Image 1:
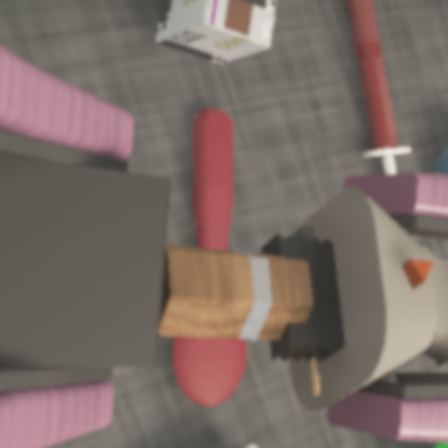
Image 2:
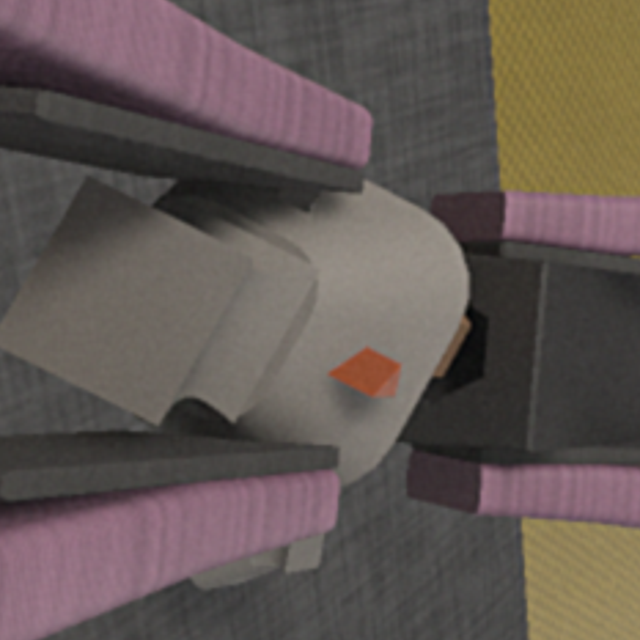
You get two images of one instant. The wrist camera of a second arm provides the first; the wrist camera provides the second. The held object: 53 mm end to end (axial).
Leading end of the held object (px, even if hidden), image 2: x=414, y=328
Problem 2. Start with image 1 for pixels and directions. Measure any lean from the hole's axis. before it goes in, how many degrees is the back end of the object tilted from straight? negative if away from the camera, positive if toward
+4°
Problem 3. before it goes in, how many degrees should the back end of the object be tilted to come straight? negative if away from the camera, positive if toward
-4°
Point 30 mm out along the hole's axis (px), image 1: x=311, y=285
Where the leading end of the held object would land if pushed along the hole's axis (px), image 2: x=433, y=329
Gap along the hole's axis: 4.6 mm
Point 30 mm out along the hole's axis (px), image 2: x=286, y=336
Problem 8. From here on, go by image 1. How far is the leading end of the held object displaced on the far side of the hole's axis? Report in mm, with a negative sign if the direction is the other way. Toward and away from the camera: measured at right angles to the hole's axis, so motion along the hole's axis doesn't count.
0.2
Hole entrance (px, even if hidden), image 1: x=123, y=273
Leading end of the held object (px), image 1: x=154, y=288
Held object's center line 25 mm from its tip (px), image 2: x=302, y=317
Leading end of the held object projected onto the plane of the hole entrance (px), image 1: x=121, y=287
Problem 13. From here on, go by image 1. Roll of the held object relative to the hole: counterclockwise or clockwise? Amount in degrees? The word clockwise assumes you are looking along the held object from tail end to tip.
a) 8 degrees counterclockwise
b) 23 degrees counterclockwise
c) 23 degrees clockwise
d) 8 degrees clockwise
c
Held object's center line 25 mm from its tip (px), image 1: x=312, y=299
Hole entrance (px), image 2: x=433, y=344
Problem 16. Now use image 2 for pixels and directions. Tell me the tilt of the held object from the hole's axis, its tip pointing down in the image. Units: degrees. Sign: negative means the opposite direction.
1
